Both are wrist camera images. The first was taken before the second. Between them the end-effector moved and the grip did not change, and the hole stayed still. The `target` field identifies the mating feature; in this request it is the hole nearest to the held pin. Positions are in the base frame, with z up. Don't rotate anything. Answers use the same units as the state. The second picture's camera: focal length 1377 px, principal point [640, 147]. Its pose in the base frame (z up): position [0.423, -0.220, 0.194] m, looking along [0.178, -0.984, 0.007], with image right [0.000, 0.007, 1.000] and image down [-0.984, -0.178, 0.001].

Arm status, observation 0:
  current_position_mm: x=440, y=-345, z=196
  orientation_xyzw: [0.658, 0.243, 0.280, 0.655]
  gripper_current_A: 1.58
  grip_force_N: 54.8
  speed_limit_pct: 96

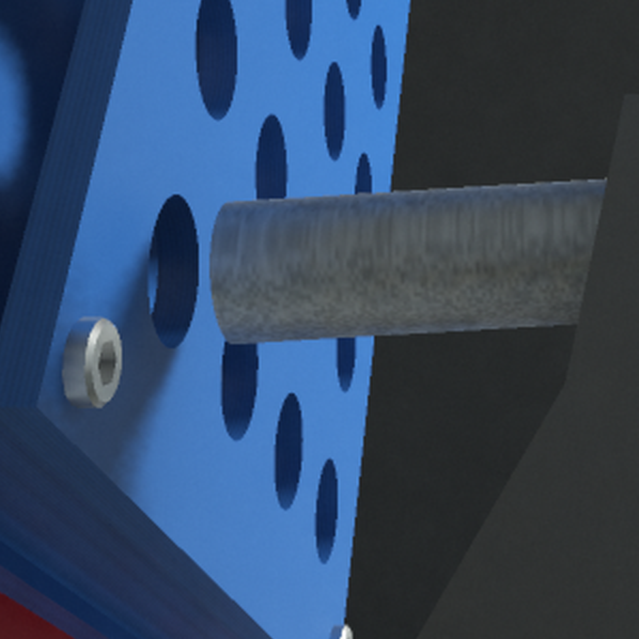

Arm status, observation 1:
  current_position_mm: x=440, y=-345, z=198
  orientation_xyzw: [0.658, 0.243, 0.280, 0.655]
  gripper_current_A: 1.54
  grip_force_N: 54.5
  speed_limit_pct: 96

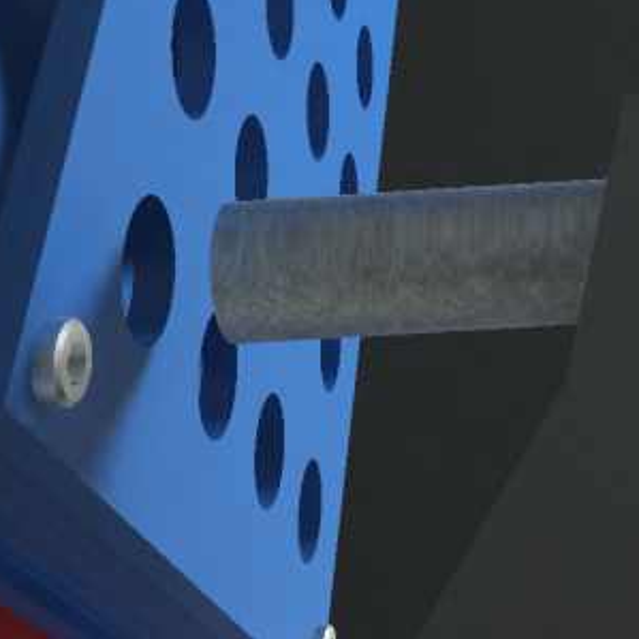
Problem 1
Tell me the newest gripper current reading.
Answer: 1.54 A

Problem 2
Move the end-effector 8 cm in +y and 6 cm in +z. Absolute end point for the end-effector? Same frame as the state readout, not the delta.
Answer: x=440, y=-265, z=258
